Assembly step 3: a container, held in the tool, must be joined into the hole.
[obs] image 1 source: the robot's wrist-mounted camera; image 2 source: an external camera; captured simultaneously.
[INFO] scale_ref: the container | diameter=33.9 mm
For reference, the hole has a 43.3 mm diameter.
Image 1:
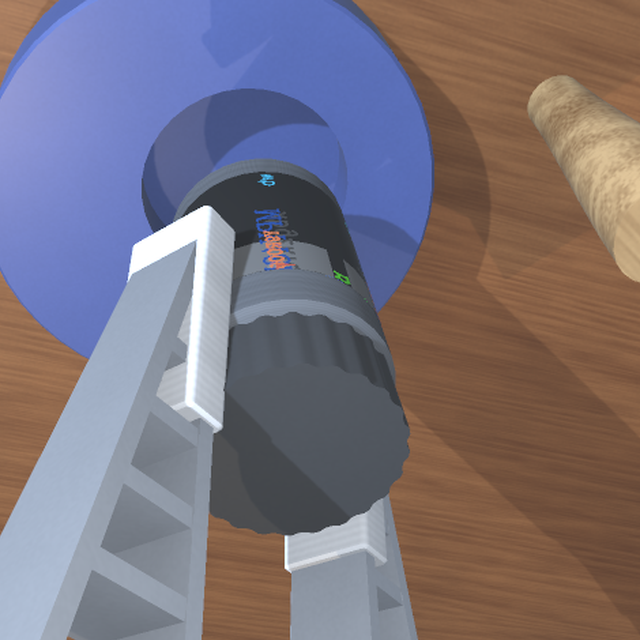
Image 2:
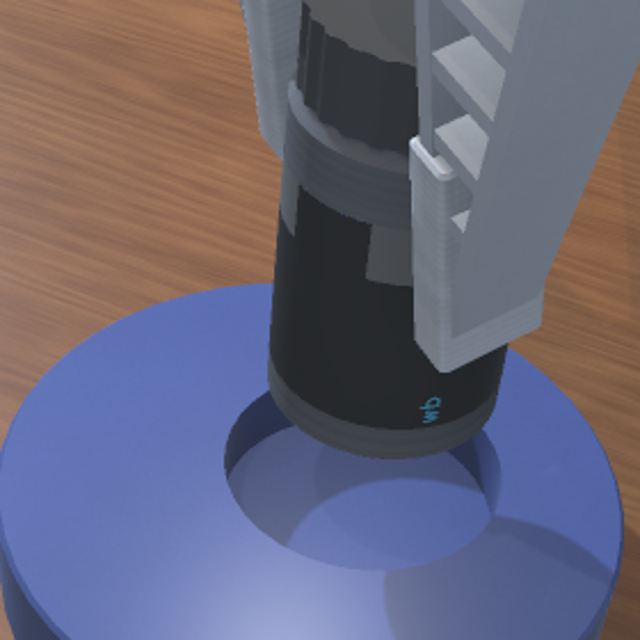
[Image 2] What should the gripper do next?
It's lined up and straight, so push it straight in.
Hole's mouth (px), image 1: (244, 190)
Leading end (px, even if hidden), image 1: (257, 236)
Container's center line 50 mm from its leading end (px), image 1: (284, 395)
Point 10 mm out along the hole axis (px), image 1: (248, 213)
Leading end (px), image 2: (380, 388)
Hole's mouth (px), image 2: (363, 464)
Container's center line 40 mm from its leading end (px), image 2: (412, 162)
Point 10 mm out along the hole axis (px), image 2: (369, 417)
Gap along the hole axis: 17.4 mm
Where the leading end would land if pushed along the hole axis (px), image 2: (368, 470)
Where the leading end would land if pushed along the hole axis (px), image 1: (249, 196)
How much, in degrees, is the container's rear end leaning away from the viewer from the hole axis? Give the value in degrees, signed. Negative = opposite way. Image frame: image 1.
0
